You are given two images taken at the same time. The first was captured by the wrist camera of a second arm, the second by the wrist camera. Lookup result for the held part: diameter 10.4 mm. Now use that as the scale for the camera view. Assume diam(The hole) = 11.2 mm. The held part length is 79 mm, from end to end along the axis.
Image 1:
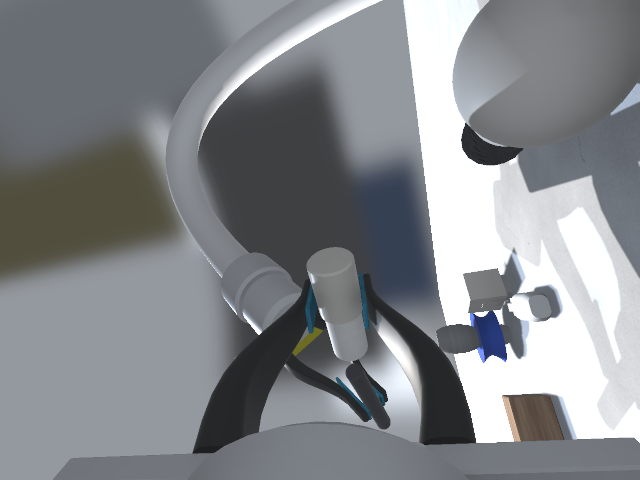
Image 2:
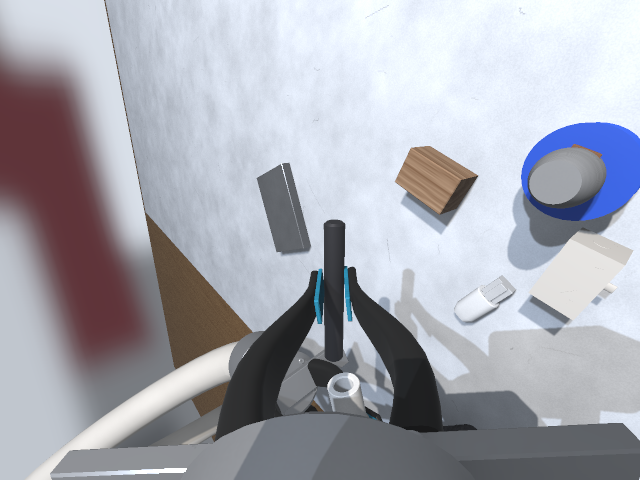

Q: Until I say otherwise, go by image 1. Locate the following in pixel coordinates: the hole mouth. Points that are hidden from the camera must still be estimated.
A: (350, 346)

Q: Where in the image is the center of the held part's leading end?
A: (353, 370)

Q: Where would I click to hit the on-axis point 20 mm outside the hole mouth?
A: (356, 369)

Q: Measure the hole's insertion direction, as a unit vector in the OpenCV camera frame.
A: [-0.21, -0.84, -0.50]

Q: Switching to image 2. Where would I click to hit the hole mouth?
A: (343, 383)

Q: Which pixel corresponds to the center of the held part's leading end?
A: (333, 357)

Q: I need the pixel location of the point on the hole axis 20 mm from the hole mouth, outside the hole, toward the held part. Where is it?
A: (336, 355)

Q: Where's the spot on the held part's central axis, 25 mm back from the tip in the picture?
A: (333, 318)

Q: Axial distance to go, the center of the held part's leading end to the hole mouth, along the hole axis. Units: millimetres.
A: 18.7 mm

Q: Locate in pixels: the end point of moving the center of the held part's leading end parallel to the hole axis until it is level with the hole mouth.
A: (339, 383)

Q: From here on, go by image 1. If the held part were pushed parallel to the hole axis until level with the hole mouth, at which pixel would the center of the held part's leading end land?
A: (348, 349)

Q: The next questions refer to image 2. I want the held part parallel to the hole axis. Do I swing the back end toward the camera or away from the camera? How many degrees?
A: Away, 3°

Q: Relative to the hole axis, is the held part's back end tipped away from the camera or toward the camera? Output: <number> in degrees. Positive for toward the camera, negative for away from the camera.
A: +3

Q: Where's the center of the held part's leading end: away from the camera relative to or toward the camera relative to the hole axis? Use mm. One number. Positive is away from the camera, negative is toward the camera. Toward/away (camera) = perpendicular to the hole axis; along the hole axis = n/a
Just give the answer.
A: +0.7

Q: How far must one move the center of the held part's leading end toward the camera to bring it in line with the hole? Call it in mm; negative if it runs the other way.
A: +0.7
